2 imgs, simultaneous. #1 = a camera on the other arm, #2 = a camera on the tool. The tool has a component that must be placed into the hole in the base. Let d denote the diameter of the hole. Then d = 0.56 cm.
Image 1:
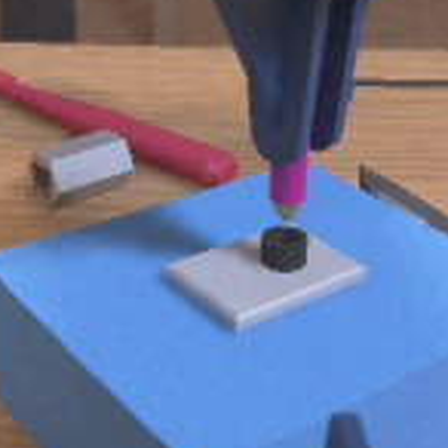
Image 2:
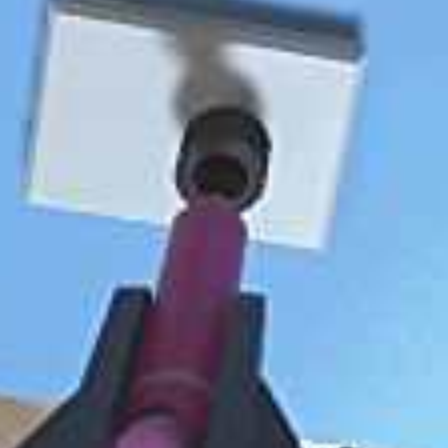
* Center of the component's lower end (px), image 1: (286, 217)
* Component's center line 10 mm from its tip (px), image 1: (288, 173)
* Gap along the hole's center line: 4.4 mm
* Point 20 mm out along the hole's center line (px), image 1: (289, 147)
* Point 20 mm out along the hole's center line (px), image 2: (193, 313)
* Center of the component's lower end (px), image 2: (214, 204)
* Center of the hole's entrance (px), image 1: (284, 236)
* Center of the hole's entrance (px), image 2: (220, 177)
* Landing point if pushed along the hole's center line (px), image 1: (285, 236)

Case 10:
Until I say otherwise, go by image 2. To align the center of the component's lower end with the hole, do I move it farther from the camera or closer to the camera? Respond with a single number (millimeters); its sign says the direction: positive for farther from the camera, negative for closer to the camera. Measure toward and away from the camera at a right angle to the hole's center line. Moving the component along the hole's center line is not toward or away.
0.0
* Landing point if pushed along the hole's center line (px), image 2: (220, 178)
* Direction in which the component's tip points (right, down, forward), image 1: [-0.01, 0.96, 0.26]
